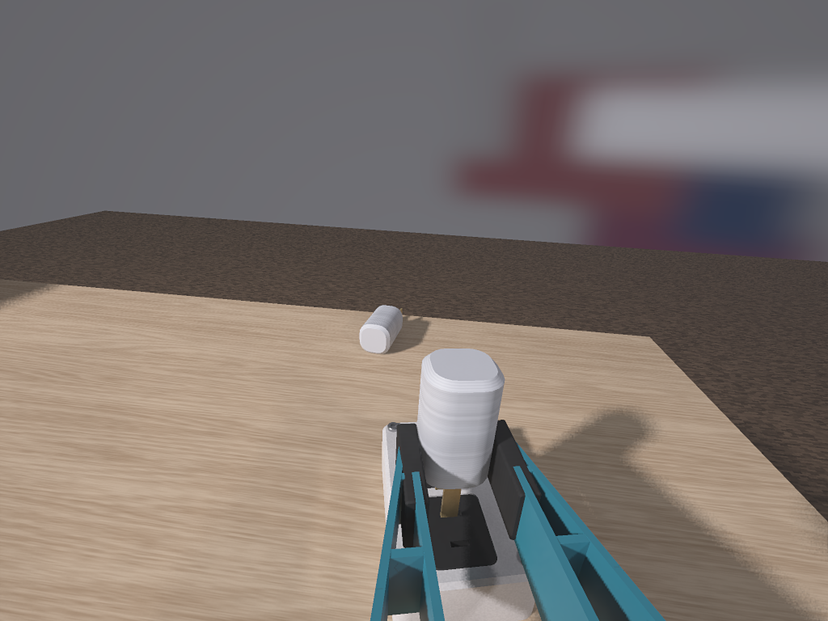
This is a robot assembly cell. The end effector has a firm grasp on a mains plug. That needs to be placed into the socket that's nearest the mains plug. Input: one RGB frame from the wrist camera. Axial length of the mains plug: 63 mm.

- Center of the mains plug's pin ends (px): (445, 501)
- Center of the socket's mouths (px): (456, 527)
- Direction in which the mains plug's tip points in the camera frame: [-0.06, 0.92, 0.39]
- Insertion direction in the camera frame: [-0.05, 0.91, 0.41]
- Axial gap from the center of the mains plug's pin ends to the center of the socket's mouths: 6.4 mm
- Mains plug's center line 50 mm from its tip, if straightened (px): (457, 397)
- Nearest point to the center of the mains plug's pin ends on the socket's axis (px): (457, 516)
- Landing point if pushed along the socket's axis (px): (444, 513)

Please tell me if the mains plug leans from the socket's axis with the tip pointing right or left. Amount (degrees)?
Left, 1°

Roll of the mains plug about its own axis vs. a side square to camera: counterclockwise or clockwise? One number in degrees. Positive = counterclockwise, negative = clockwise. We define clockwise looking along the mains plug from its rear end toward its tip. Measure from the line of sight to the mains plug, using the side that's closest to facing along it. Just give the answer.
+17

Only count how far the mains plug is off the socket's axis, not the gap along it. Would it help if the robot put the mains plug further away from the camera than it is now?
No

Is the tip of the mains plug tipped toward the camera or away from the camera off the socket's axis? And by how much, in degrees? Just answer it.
Toward, 1°

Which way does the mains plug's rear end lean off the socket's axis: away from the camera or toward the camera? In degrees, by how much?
Away, 1°
